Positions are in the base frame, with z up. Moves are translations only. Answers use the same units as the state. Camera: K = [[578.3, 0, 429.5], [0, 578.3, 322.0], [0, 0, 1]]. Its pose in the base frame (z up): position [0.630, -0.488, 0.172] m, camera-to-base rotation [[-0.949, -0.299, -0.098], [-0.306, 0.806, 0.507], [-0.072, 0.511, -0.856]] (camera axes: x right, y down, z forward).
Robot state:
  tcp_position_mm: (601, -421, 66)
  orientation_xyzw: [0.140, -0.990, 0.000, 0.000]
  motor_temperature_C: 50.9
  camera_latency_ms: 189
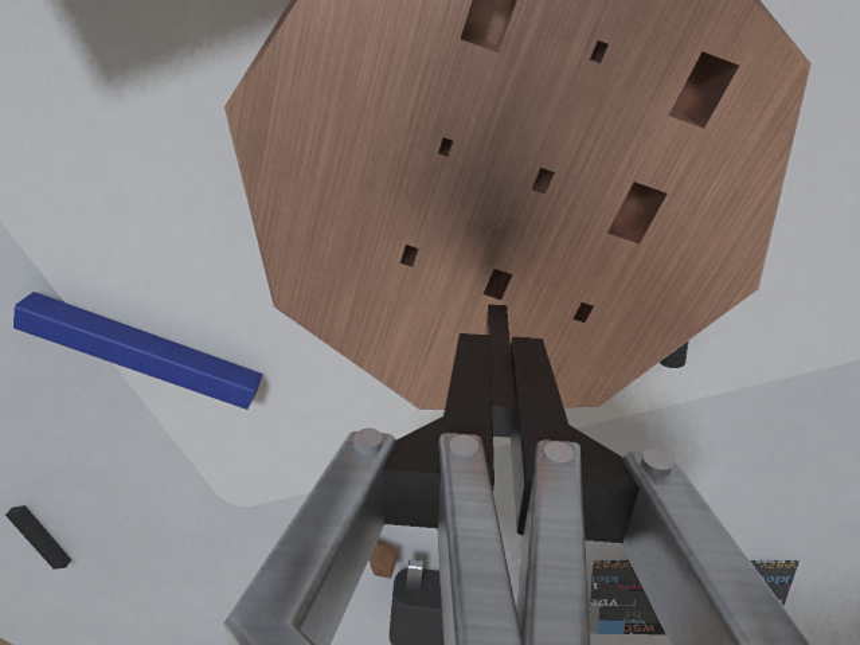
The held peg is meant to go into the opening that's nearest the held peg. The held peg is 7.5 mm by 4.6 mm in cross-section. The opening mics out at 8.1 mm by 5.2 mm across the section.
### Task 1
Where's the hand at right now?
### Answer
(601, -421, 66)
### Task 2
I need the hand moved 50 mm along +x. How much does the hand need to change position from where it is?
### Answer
(50, 0, 0)
